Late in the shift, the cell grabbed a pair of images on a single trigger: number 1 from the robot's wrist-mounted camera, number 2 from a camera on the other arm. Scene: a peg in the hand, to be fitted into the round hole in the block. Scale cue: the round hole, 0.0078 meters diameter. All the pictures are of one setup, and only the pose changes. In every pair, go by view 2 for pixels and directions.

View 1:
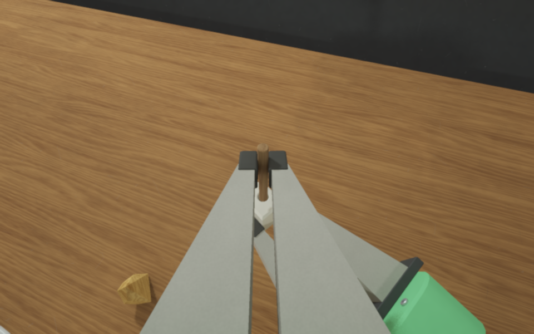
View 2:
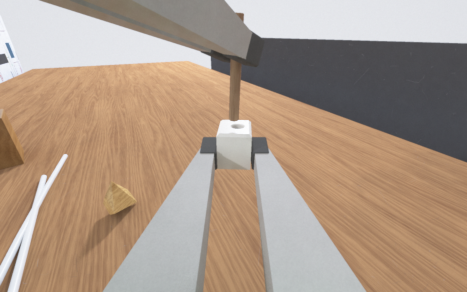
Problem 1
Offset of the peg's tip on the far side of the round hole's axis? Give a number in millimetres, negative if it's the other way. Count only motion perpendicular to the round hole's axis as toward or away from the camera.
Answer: -3
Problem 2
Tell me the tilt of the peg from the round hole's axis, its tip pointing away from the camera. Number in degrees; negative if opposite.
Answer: 1
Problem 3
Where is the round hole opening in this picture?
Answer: (237, 126)
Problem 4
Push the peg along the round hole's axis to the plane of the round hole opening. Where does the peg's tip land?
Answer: (233, 128)
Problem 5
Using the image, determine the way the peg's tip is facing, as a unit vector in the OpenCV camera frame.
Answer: [-0.04, 0.88, 0.47]

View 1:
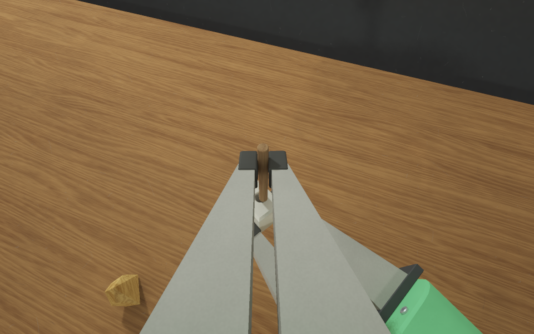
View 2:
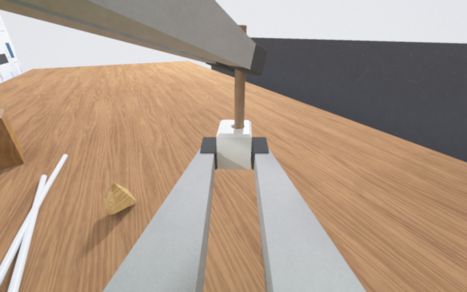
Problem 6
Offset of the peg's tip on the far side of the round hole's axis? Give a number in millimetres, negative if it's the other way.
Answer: -2
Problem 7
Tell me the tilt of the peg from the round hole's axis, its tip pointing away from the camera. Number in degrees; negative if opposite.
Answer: 0
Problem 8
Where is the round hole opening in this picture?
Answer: (237, 126)
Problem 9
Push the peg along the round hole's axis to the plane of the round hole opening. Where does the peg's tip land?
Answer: (239, 127)
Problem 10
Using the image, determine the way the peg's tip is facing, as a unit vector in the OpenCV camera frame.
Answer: [-0.01, 0.89, 0.46]

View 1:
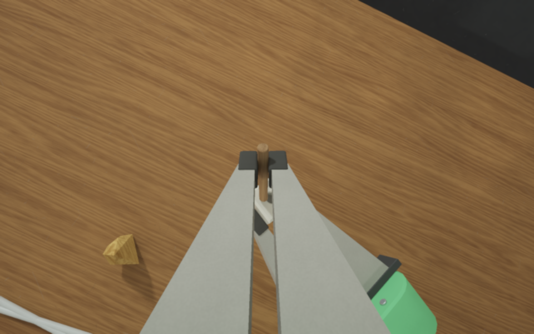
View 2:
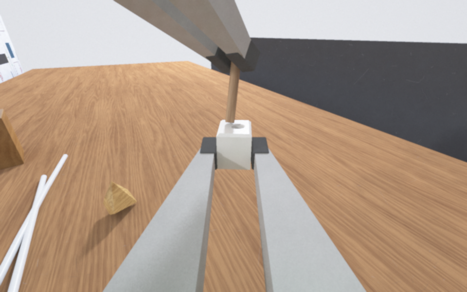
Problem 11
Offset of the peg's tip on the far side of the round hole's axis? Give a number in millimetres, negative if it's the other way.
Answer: 3
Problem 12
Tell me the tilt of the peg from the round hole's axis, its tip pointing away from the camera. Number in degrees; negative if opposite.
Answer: -20
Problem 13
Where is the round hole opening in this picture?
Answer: (237, 126)
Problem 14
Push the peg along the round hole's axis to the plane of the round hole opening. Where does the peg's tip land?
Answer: (229, 124)
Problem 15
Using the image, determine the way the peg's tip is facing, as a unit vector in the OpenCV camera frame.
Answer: [-0.11, 0.99, 0.13]

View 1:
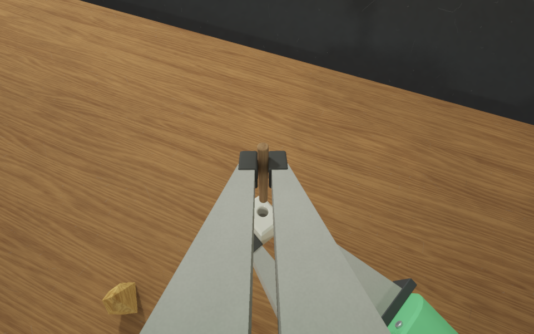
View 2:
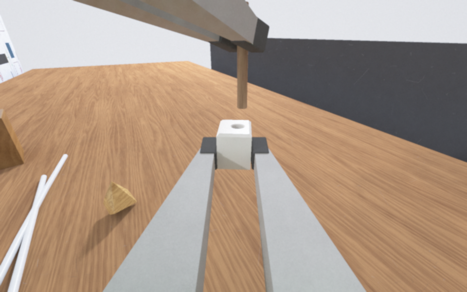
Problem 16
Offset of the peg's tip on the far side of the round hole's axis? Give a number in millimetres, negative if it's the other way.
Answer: 3
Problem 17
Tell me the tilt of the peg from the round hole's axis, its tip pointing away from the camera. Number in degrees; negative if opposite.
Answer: -3
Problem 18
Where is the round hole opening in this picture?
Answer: (237, 126)
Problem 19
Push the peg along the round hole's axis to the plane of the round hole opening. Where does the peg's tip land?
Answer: (241, 124)
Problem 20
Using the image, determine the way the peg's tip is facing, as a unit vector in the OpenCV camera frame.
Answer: [0.01, 0.91, 0.42]
